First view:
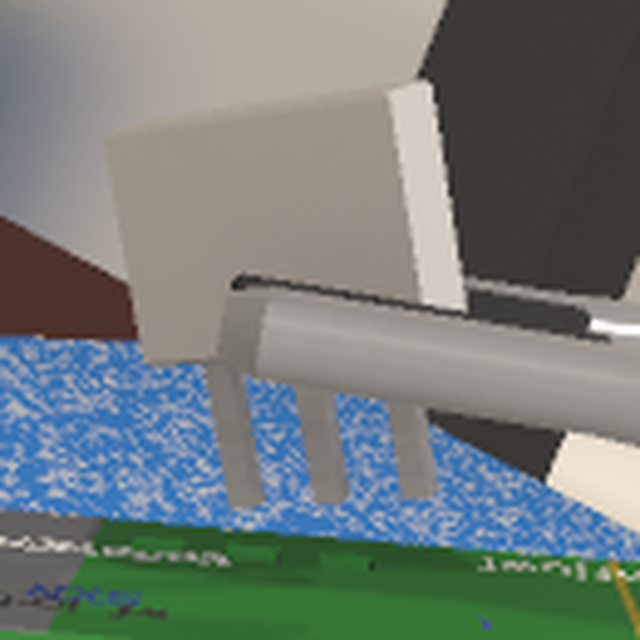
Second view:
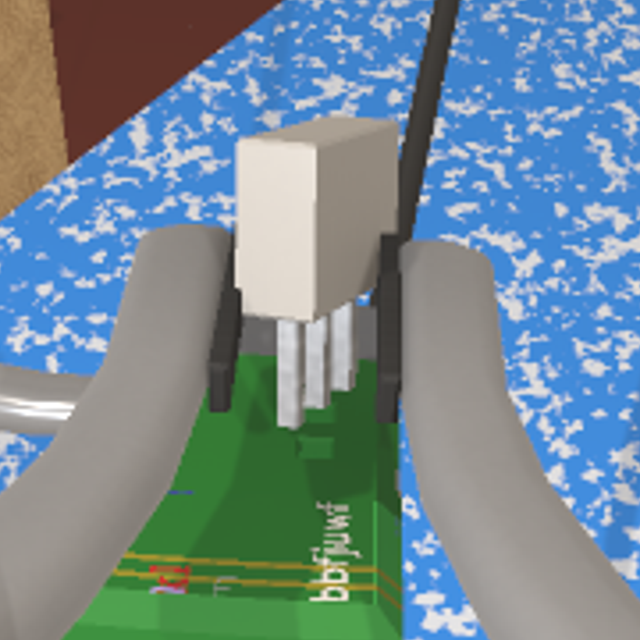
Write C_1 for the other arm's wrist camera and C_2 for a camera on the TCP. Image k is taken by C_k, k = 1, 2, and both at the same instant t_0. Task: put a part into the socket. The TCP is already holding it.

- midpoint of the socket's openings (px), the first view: (253, 553)
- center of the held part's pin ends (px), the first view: (332, 500)
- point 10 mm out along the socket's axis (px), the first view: (266, 371)
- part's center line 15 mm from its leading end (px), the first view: (285, 225)
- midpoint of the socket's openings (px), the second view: (317, 412)
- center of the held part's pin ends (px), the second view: (318, 404)
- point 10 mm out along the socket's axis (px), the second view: (320, 303)
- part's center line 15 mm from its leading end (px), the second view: (321, 213)
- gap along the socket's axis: 3.3 mm
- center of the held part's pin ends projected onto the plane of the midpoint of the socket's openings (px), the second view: (317, 440)
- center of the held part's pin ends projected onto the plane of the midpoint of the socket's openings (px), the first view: (327, 559)
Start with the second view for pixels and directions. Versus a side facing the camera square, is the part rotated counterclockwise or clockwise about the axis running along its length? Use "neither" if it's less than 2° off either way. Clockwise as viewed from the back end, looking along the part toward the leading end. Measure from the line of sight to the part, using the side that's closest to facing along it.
clockwise
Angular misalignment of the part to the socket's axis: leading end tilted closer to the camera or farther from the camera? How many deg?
14° closer
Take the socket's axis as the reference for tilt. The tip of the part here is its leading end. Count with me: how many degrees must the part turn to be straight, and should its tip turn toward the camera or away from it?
14 degrees, away from the camera.
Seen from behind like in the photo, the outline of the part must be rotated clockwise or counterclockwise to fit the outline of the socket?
counterclockwise
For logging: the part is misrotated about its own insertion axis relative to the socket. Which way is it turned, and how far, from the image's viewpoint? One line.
clockwise 21 degrees
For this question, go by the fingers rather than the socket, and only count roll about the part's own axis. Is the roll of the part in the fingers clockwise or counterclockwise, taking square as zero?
clockwise
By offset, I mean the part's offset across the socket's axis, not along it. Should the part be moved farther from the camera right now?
Yes
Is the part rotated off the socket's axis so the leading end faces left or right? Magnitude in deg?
1° right
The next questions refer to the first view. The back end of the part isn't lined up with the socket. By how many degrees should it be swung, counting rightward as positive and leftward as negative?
+14°
